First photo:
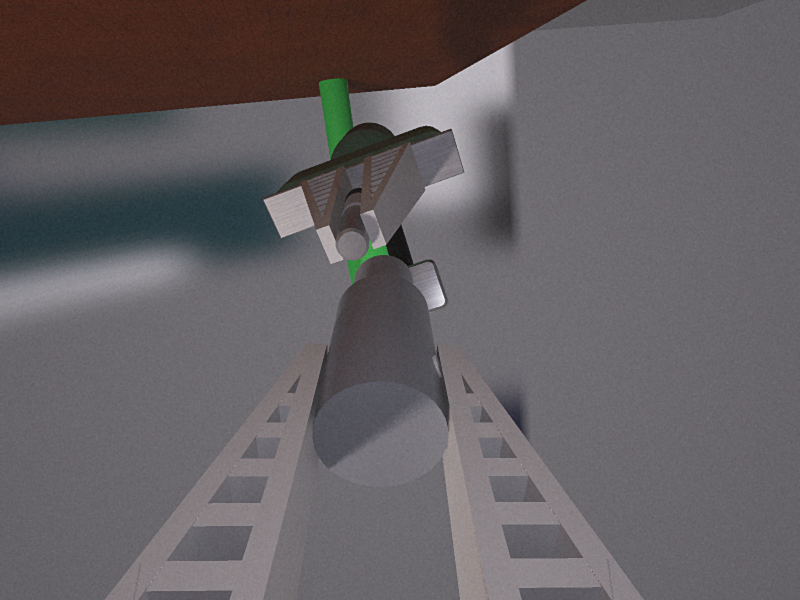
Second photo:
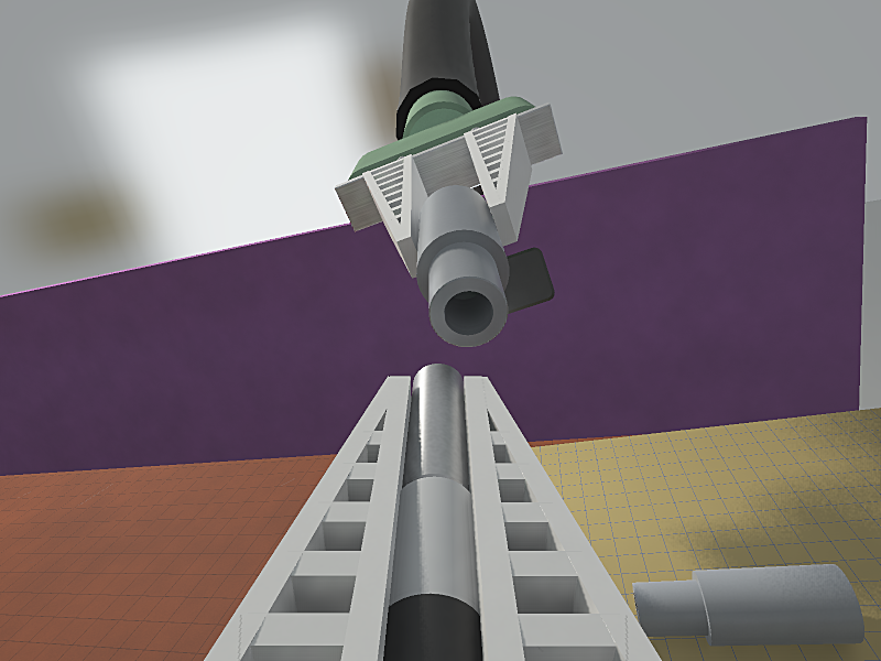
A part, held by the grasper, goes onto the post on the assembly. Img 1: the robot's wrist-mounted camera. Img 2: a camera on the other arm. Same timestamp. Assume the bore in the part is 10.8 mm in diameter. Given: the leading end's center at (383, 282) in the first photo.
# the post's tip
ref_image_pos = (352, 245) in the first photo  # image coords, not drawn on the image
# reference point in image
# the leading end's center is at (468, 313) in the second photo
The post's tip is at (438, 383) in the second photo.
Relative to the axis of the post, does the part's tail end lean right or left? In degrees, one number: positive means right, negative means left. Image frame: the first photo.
-1

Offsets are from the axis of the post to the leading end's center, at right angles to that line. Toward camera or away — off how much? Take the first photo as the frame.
7.0 mm away from the camera.

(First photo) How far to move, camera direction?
7.0 mm toward the camera.

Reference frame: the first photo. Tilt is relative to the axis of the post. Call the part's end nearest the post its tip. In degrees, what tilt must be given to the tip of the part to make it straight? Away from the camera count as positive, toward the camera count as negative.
+3°

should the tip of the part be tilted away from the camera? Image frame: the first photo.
yes

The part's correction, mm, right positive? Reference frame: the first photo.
-10.2 mm

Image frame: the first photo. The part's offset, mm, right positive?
10.2 mm

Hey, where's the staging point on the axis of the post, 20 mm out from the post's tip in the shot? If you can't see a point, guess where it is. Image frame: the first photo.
(348, 266)

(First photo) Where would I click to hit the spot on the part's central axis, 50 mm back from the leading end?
(381, 382)

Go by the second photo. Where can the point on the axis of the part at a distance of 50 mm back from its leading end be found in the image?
(457, 237)

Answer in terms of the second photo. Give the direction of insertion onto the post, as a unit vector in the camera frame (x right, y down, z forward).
[-0.01, 0.44, -0.90]

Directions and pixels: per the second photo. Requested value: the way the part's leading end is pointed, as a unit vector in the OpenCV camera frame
[0.02, 0.48, -0.88]

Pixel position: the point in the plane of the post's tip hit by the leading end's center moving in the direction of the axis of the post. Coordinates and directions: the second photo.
(470, 337)

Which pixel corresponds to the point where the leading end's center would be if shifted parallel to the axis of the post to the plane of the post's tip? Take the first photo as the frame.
(383, 269)

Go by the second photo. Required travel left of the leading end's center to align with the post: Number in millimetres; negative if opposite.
6.7

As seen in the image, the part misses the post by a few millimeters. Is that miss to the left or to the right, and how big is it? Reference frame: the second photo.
To the right, 6.7 mm

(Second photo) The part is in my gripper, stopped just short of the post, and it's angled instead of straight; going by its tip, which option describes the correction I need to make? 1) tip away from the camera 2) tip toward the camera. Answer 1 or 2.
2

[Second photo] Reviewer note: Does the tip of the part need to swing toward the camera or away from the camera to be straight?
The tip needs to swing 3° toward the camera.
